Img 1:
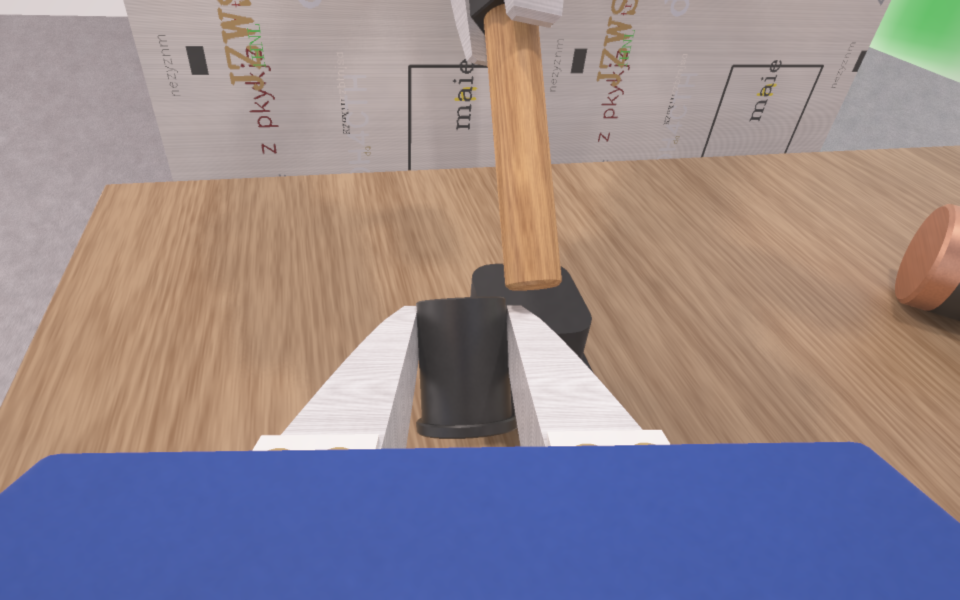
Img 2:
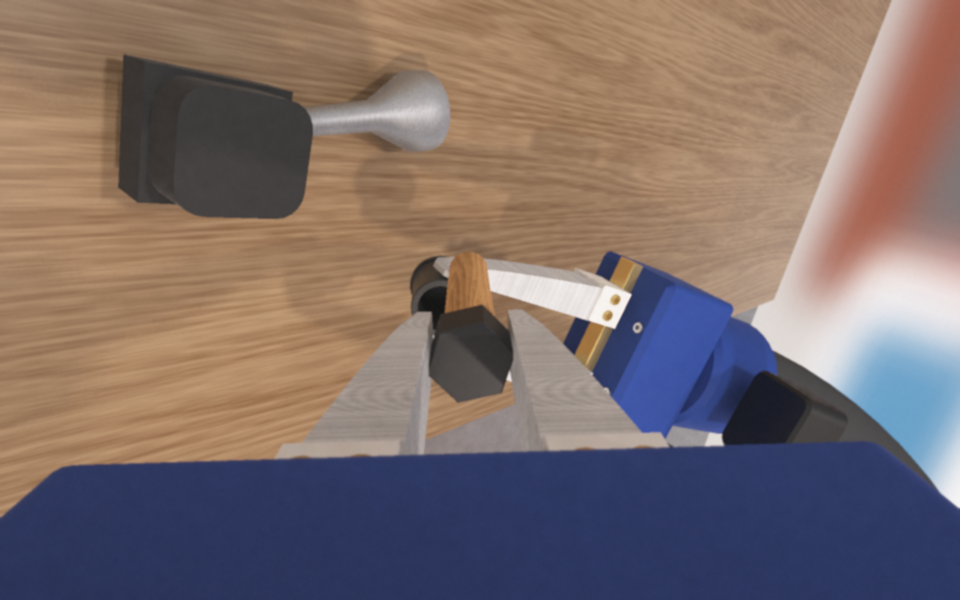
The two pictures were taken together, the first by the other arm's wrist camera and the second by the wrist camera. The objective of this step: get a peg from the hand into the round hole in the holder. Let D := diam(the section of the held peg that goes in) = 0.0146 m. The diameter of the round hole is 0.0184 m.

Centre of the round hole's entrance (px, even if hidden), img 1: [460, 299]
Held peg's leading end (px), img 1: [533, 287]
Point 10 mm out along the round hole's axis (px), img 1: [458, 262]
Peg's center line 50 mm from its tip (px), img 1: [517, 101]
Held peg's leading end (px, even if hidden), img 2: [468, 269]
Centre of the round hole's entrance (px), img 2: [440, 308]
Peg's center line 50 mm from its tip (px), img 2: [469, 312]
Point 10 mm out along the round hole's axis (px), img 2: [441, 317]
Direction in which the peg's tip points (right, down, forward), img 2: [-0.03, -0.31, 0.95]
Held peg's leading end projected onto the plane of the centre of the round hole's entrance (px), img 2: [468, 268]
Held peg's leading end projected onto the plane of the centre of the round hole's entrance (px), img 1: [534, 295]

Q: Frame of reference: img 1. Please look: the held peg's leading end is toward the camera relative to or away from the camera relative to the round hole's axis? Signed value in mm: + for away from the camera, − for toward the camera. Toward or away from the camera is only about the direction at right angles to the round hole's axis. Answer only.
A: -2.5

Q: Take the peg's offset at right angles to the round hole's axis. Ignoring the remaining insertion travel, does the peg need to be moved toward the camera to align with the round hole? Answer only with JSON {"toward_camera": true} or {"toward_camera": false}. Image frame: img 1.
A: {"toward_camera": false}

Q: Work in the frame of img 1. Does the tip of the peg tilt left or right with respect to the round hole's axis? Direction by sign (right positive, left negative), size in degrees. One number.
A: 1

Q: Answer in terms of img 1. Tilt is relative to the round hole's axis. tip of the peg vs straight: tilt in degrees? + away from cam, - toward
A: -3°

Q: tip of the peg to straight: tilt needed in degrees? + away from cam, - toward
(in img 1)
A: +3°

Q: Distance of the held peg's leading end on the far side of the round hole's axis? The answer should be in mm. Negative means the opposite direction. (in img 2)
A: -15.0
